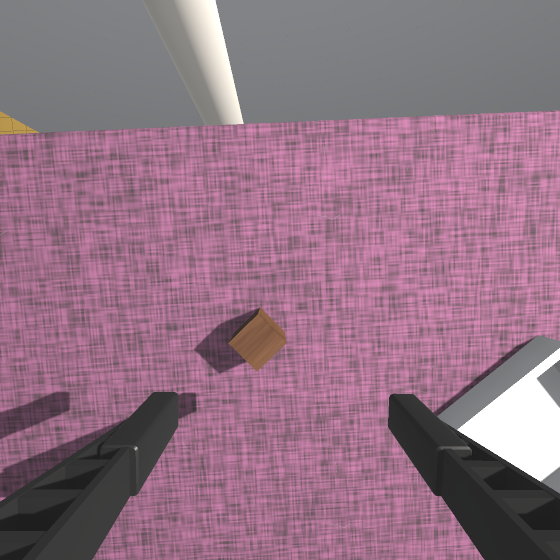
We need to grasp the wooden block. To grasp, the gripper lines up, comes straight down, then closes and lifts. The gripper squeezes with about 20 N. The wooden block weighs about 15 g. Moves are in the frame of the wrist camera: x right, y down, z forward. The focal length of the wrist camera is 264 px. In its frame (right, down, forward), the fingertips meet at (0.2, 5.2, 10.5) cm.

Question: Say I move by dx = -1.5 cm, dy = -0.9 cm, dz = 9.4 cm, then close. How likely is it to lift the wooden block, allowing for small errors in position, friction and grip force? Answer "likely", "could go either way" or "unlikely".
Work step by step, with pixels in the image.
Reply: Open fingertips: (207, 336) and (317, 337)
Their height above the table: 1.4 cm
Way in: clear.
The fingers overlap it by 1.6 cm from their tips.
Width at the pads: 3.9 cm
Once gripped, the pads press on it head-on.
Weight: about 15 g
Center of mass: (258, 337), 0.0 cm horizontally from the middle of where it's gripped
The pads can hold that.
Answer: likely
